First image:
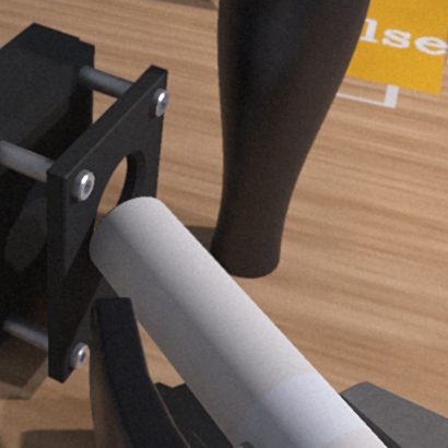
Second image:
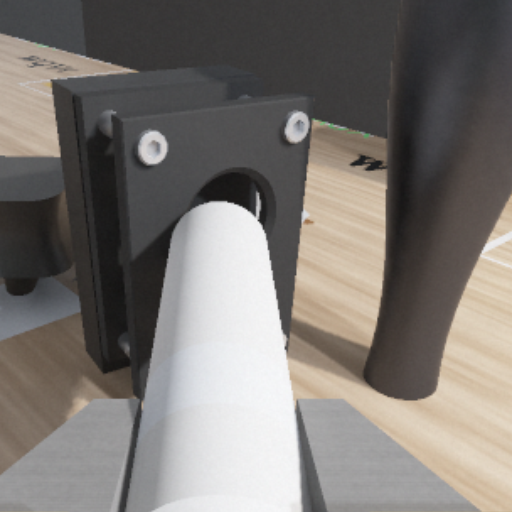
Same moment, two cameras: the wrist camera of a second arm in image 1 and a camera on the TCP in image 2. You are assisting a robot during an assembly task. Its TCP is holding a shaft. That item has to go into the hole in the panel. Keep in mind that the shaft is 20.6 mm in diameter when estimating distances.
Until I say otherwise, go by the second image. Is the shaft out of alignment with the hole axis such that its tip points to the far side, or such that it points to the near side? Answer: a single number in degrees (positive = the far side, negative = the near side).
26

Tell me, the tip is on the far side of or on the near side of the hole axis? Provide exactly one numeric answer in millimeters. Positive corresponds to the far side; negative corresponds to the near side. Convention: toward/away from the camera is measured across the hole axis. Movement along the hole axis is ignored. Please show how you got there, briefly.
The second image: tip at [218, 245], hole at [231, 223]
The first image: tip at [125, 229], hole at [120, 200]
Let g be the gap along the axis, d the offset away from the second image's camera, and s the offset downward in the second image
s ≈ 5.4 mm
In the second image it looks 0.2 mm out along the axis: 0.63 g + 0.78 d - 0.02 s = 0.2
In the first image it looks 3.3 mm out along the axis: 0.94 g + 0.33 d + 0.04 s = 3.3
Solving: g = 4.4 mm, d = -3.1 mm
Final answer: -3.1

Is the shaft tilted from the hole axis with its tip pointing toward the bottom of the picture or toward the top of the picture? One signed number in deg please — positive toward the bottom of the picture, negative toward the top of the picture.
-17

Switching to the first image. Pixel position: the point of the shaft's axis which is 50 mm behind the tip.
[258, 389]

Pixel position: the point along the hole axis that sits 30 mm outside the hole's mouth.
[240, 249]

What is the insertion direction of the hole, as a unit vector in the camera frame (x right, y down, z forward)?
[-0.86, -0.34, 0.38]

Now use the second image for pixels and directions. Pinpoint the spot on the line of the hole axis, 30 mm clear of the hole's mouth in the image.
[315, 278]

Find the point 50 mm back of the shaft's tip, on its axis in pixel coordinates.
[218, 378]

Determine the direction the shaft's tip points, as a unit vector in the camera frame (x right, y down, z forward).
[0.00, -0.57, 0.82]

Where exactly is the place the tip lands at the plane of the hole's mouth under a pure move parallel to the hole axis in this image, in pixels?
[208, 238]

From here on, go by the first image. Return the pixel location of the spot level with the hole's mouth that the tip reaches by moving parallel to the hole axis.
[108, 221]
